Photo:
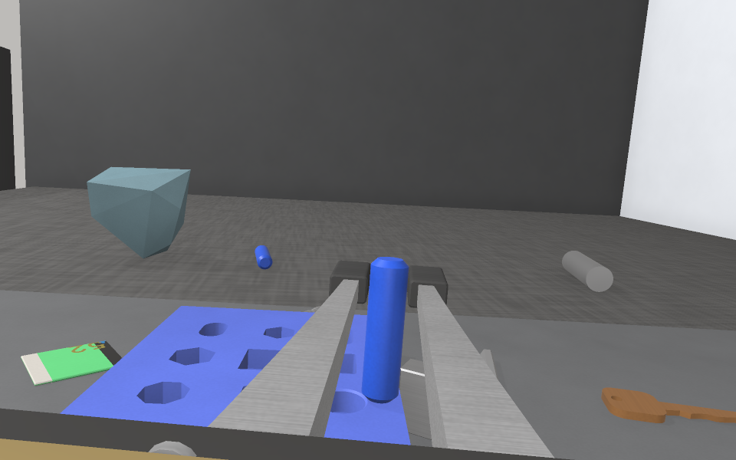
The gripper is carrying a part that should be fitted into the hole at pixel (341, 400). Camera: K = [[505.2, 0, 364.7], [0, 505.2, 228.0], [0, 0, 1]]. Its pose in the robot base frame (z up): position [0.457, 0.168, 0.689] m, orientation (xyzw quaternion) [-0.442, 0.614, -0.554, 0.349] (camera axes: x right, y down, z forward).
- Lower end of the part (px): [379, 397]
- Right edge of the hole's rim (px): [365, 401]
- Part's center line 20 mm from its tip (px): [384, 331]
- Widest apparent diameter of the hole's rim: 47 px
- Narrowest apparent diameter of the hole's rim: 23 px
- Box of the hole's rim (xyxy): [318, 389, 365, 412]
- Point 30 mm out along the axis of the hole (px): [347, 300]
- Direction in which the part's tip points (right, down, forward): [-0.07, 0.99, 0.10]
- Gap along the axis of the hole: 0.3 mm
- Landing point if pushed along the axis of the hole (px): [379, 398]
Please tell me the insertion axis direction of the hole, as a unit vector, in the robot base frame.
[0.00, 0.00, -1.00]
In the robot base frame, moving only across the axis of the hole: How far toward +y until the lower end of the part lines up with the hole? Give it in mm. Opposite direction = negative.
+11.0
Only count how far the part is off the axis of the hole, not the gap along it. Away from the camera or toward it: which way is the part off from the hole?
away
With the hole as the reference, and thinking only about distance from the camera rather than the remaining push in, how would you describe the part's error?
Further from the camera than the target
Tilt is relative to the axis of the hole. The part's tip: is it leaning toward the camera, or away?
toward
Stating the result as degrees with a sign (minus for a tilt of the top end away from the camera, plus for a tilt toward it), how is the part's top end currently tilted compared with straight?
-3°
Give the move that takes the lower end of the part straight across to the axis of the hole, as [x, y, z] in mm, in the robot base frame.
[2.0, 11.0, 0.0]
